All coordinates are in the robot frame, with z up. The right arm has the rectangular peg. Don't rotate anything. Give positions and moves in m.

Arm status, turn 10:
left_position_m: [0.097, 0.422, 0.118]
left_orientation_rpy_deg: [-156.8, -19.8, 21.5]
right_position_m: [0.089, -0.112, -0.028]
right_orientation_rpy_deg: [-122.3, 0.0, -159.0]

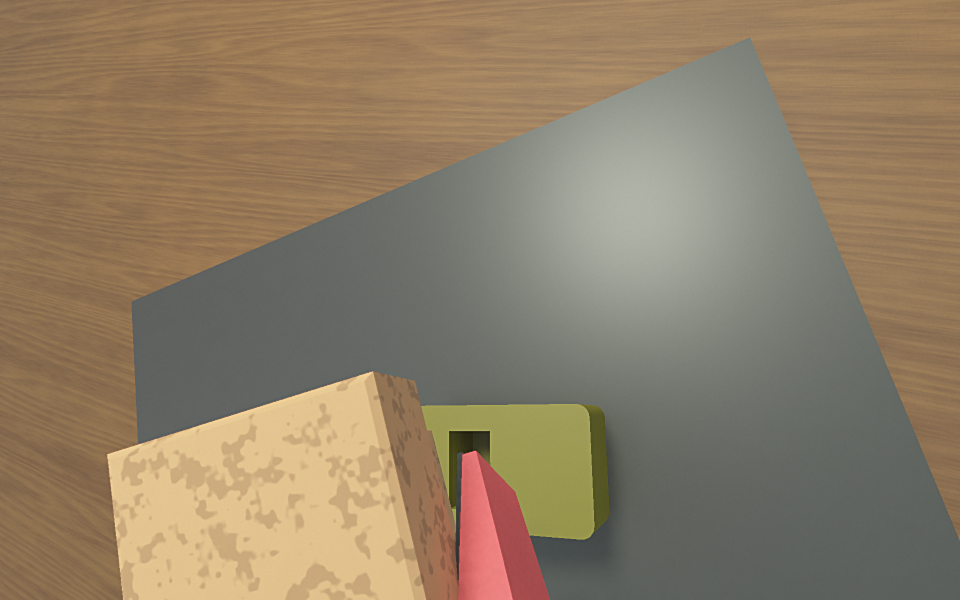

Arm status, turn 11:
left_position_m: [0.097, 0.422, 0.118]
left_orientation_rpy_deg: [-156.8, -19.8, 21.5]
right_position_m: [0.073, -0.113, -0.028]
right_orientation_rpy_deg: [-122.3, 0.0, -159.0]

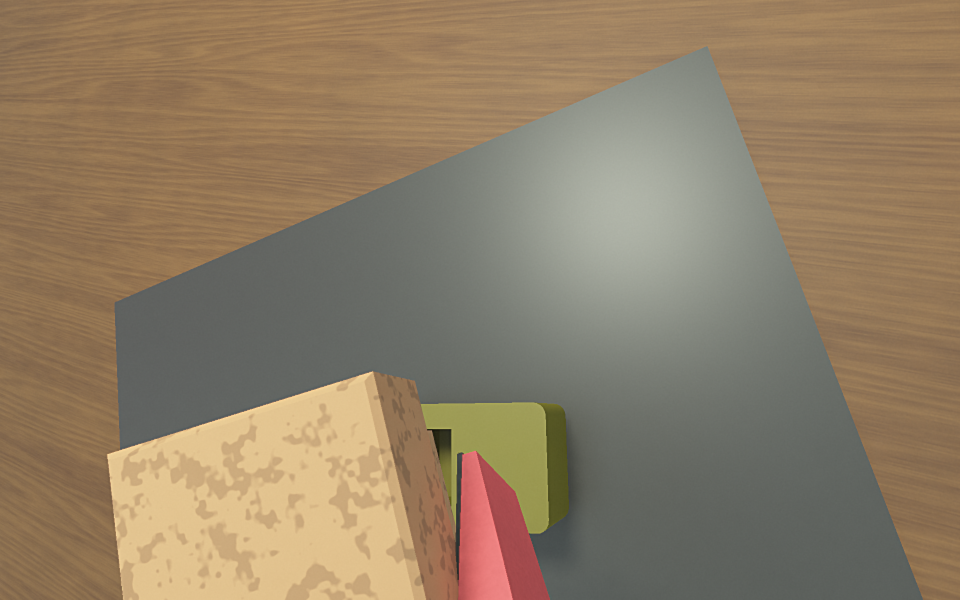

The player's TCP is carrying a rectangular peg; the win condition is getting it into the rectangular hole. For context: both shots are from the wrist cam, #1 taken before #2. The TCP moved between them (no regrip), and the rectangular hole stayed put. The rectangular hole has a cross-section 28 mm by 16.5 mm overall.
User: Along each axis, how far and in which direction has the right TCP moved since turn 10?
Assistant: [-0.016, -0.001, 0.000]
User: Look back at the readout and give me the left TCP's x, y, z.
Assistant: [0.097, 0.422, 0.118]
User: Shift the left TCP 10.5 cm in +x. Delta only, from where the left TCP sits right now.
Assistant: [0.105, 0.000, 0.000]
